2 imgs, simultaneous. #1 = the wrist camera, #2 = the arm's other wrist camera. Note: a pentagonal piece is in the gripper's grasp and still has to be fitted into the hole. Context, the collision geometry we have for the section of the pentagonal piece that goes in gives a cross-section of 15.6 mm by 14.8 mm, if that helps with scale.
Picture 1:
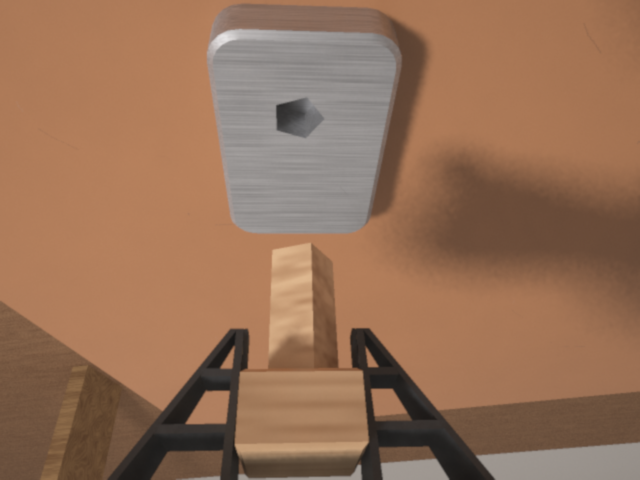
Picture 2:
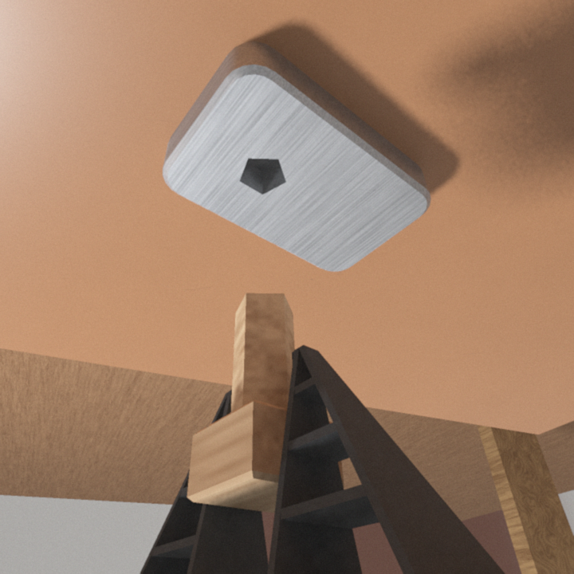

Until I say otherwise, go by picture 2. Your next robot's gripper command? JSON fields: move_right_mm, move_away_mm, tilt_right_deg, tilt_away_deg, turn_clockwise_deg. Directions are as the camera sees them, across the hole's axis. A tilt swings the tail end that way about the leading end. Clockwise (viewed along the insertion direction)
{"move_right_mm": -0.1, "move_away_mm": 0.1, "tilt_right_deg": 0, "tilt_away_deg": 0, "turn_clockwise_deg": 0}
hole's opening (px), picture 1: (298,118)
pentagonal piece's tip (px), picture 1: (299,261)
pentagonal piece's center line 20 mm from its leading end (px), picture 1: (300,335)
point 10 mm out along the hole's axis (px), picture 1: (298,139)
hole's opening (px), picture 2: (263,175)
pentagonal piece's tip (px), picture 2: (264,308)
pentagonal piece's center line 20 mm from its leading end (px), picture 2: (264,376)
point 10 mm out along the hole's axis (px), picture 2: (263,195)
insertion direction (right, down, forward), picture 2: [-0.04, -0.79, 0.61]
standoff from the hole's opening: 55.0 mm
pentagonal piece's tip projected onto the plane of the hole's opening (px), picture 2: (263,175)
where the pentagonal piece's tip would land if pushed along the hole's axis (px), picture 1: (298,118)

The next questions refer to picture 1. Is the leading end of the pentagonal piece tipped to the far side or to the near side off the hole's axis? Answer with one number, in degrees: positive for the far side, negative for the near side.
0.4
